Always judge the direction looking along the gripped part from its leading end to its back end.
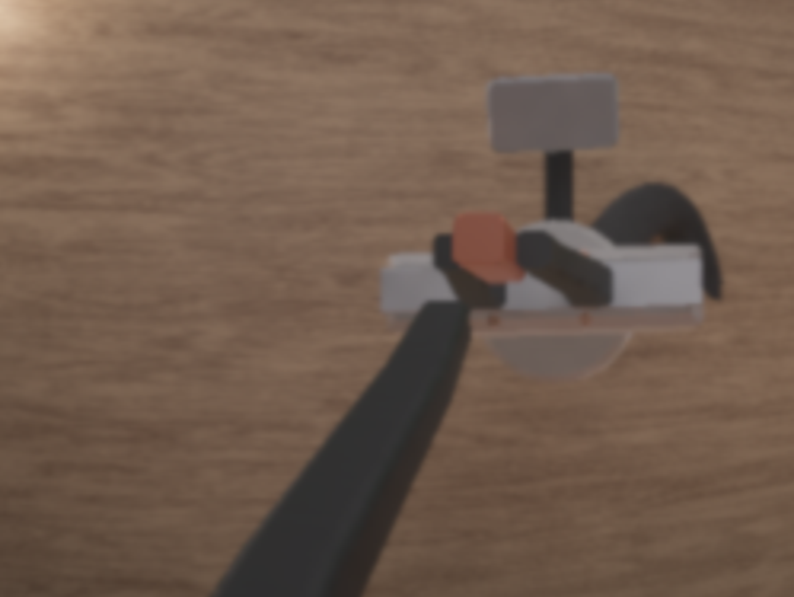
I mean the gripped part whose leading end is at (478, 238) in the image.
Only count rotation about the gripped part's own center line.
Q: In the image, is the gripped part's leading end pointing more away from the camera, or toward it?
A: Toward
